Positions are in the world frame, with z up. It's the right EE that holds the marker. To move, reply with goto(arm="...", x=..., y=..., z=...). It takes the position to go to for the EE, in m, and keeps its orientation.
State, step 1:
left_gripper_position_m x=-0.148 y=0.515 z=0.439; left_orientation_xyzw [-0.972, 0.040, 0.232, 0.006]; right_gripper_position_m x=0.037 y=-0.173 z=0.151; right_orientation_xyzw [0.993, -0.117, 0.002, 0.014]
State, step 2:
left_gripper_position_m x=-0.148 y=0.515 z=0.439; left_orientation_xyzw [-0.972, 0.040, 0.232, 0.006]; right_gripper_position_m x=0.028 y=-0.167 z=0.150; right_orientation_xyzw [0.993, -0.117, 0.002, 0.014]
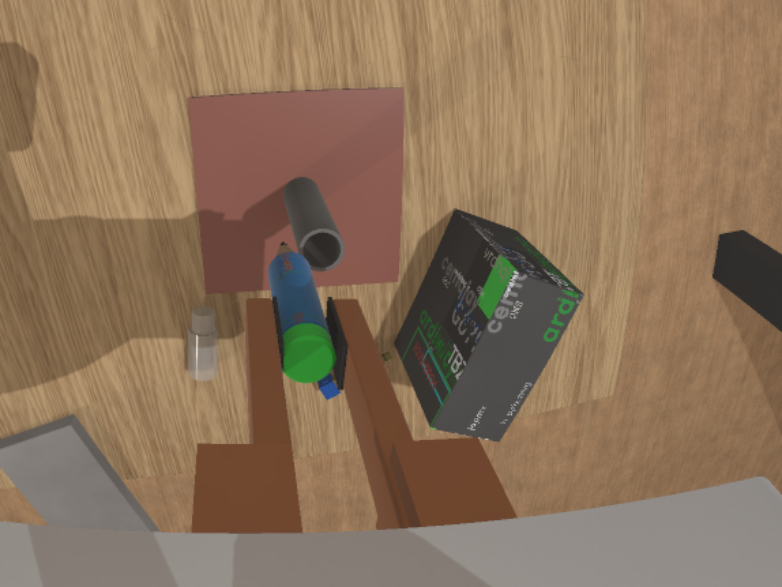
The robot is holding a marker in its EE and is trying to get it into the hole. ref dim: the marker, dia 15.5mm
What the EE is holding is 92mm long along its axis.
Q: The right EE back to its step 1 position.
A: goto(arm="right", x=0.037, y=-0.173, z=0.151)
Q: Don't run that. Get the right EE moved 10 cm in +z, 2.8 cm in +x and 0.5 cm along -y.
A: goto(arm="right", x=0.056, y=-0.172, z=0.250)
